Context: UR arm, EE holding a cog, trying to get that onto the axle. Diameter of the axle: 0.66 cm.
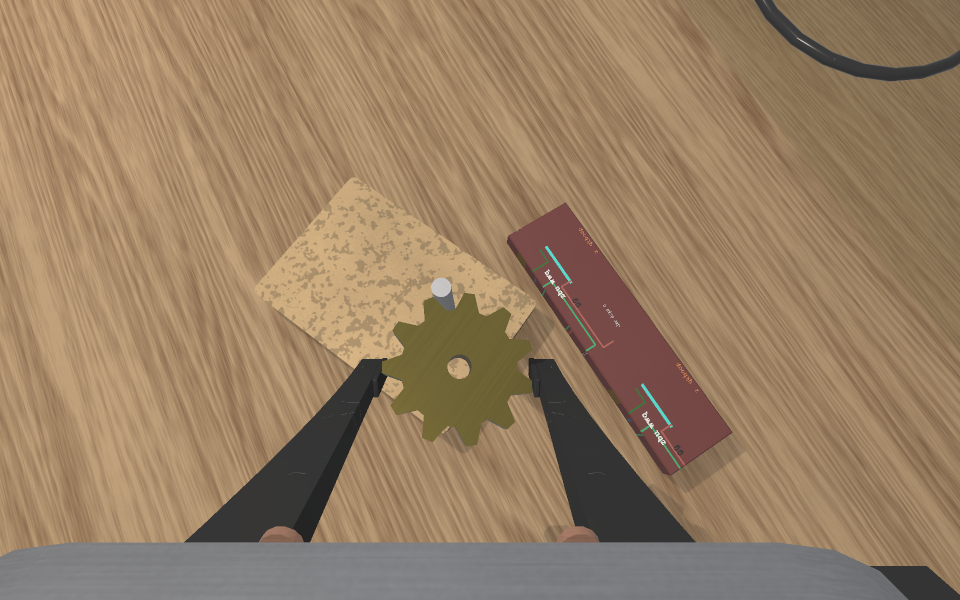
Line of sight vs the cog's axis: 6°
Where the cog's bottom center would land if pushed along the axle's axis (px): (458, 371)
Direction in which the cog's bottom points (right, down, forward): [-0.10, 0.24, 0.97]
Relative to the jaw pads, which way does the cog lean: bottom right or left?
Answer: Left
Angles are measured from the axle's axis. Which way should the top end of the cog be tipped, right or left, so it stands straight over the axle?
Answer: It should be tipped left.
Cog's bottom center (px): (457, 369)
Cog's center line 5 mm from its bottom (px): (459, 367)
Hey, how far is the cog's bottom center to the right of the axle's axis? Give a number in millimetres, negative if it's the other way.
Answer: 6.1
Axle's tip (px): (441, 287)
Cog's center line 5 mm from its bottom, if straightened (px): (457, 367)
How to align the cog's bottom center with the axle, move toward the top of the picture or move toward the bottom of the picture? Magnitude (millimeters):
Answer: Up, 27.6 mm
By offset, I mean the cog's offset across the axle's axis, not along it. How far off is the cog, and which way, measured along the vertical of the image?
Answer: 27.6 mm toward the bottom
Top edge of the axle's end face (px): (441, 277)
